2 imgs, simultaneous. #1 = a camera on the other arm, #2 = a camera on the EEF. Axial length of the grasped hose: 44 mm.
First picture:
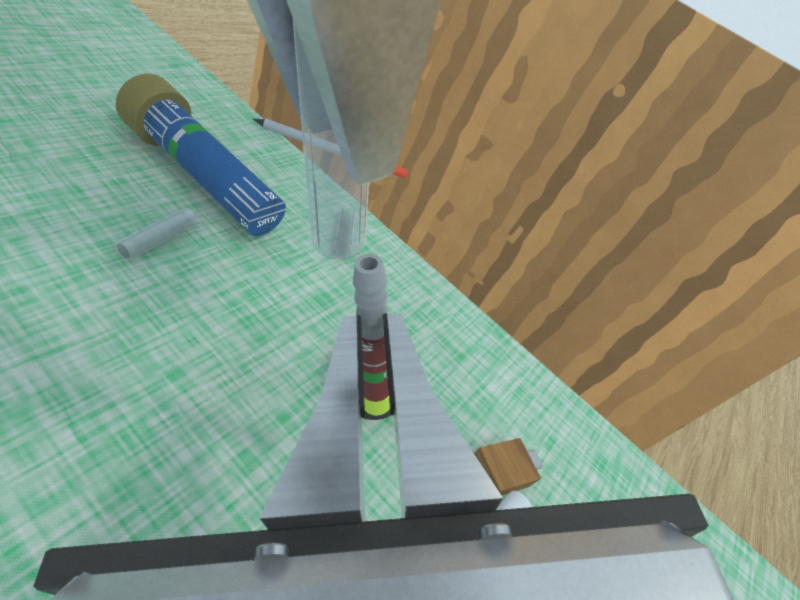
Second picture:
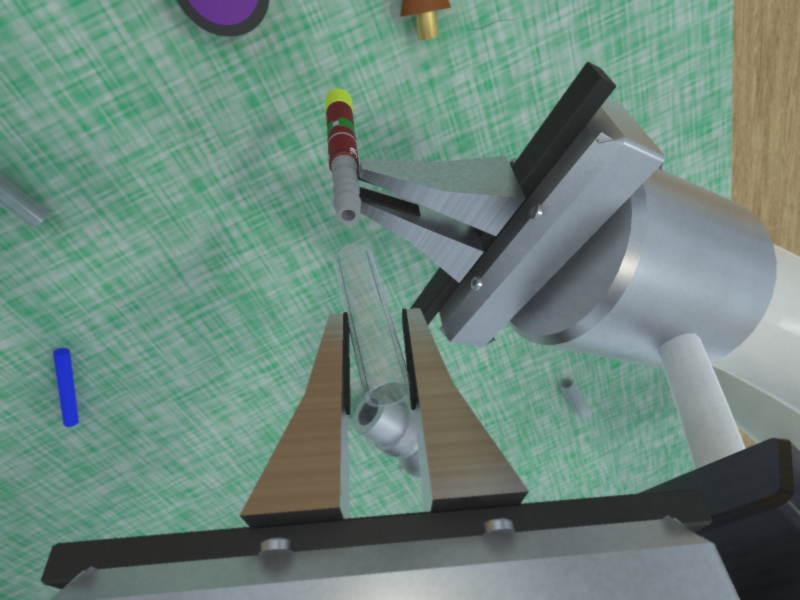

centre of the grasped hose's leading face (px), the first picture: [338, 239]
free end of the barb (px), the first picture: [368, 263]
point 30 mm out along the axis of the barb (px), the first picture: [361, 140]
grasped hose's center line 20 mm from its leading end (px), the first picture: [337, 156]
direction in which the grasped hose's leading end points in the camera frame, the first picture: [-0.10, 0.57, 0.82]
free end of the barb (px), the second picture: [348, 215]
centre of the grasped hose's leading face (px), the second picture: [353, 257]
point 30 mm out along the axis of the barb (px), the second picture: [355, 297]
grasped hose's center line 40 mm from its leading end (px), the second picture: [384, 378]
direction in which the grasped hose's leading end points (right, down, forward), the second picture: [-0.24, -0.72, 0.65]
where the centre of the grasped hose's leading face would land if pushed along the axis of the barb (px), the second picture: [350, 232]
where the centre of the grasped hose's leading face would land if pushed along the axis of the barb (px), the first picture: [343, 274]
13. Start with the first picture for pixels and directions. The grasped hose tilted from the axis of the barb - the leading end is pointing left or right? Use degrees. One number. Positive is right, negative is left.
-4
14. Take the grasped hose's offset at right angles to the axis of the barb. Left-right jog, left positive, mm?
-5.8 mm
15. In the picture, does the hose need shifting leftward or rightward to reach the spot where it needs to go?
It needs shifting rightward.
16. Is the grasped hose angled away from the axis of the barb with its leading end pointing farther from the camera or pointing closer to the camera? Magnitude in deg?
farther, 5°
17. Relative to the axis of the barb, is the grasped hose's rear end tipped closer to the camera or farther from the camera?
closer
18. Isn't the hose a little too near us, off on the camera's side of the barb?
Yes
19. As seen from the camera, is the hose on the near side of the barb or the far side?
near
